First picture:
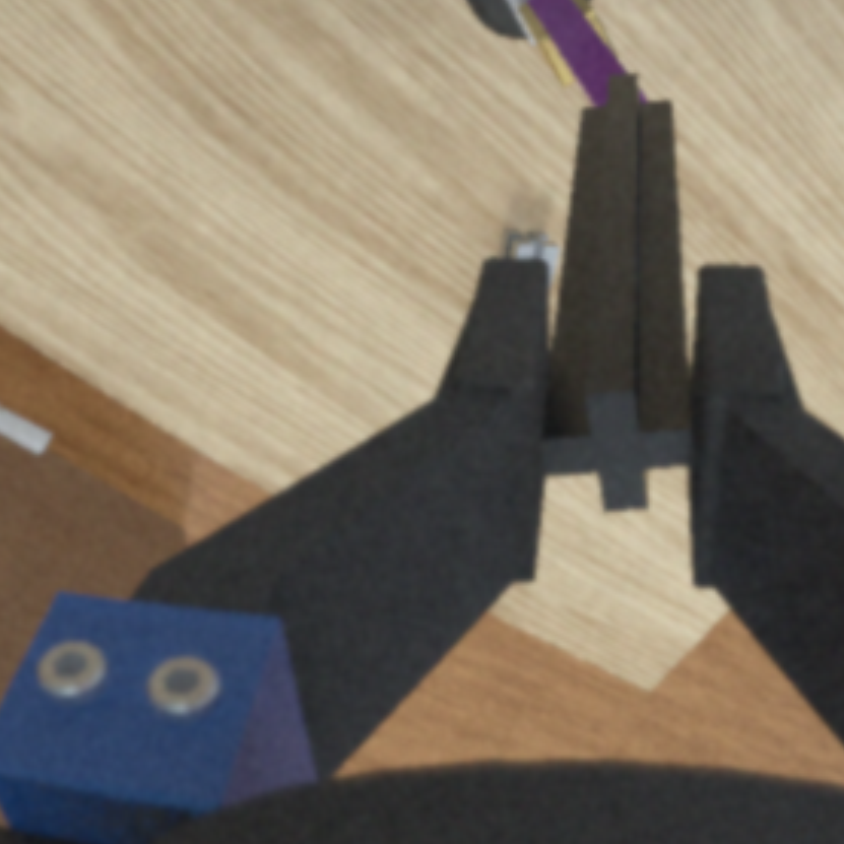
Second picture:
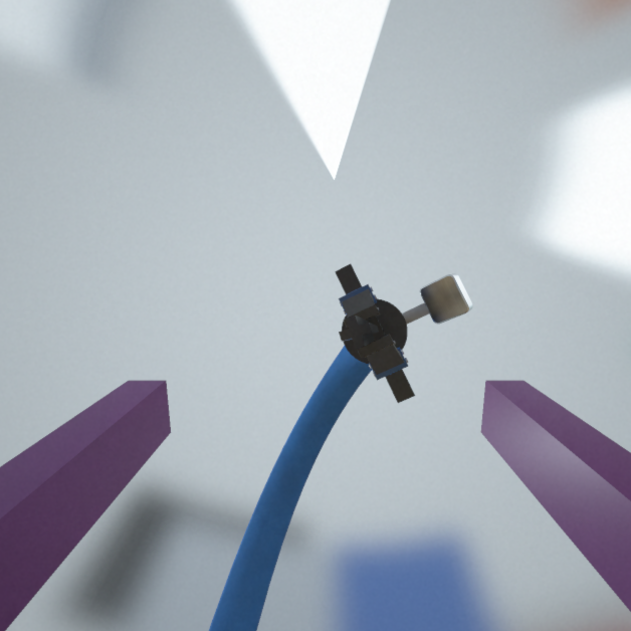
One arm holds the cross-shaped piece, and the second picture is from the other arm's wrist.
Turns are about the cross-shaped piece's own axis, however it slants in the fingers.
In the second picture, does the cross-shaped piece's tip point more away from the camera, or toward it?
Toward

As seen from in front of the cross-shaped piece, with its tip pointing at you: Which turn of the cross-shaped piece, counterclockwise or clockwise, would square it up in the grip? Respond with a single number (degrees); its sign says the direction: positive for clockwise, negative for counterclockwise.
-8

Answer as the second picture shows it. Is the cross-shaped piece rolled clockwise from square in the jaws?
Yes
